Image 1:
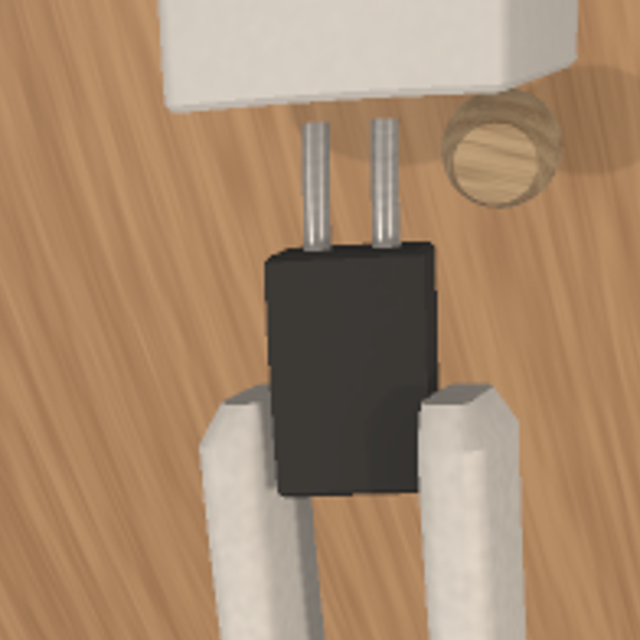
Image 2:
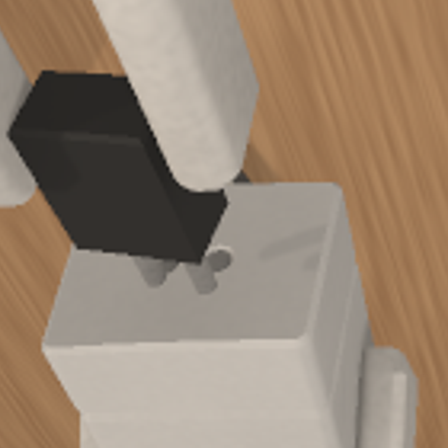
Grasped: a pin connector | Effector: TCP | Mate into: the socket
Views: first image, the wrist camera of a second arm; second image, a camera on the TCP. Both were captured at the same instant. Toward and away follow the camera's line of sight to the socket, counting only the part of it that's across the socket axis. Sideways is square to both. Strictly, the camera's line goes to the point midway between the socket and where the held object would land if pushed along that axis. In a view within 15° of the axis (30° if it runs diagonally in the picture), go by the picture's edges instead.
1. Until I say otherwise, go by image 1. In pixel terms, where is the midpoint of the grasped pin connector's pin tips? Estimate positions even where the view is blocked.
(350, 120)
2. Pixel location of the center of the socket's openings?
(378, 84)
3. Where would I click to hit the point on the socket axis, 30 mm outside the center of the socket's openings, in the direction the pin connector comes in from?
(423, 610)
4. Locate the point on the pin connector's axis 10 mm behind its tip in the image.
(353, 320)
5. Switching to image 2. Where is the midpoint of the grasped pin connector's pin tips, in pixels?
(181, 281)
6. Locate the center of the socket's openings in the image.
(190, 260)
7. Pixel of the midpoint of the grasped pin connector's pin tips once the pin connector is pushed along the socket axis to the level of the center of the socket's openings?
(186, 295)
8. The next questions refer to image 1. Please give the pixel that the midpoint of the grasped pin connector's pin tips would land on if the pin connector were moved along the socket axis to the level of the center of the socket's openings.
(348, 91)
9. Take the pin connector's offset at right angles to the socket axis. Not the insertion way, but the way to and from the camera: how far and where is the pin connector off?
2.7 mm too close to the camera
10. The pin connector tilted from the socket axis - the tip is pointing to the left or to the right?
right
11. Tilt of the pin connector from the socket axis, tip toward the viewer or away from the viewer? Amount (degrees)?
away, 7°
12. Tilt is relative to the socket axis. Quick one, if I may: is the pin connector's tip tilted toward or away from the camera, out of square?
Away
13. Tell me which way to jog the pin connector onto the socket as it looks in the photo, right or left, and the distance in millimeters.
Right, 1.5 millimeters
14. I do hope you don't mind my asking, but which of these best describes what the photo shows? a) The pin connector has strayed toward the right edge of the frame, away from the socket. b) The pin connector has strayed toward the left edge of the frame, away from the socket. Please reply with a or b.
b
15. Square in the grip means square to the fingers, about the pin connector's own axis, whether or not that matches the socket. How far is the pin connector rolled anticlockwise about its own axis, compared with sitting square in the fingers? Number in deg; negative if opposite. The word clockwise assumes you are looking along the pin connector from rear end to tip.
-12
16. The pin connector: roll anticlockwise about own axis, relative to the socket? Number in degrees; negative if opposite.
-12
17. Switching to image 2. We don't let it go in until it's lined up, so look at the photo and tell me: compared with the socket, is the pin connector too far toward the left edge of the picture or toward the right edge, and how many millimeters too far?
Toward the left edge, 1.0 mm
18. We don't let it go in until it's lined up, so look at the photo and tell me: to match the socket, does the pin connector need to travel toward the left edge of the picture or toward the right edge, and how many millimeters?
Toward the right edge, 1.0 mm
